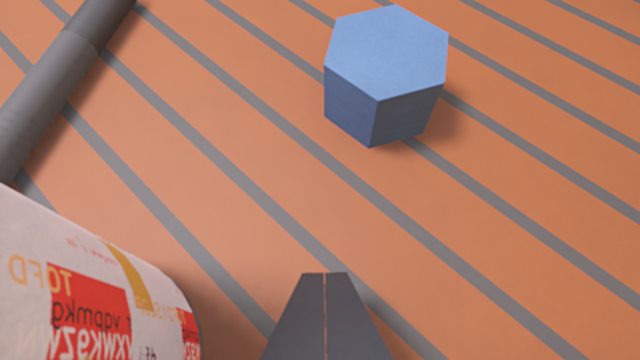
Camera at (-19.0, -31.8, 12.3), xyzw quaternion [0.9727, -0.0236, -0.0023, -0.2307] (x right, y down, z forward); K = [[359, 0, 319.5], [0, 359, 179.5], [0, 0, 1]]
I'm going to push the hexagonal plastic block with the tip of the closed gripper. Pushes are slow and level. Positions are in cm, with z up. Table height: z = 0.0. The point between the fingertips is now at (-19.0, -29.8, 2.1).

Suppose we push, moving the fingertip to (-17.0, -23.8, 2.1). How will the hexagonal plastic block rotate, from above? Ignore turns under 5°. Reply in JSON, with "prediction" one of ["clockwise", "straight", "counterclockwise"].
{"prediction": "straight"}
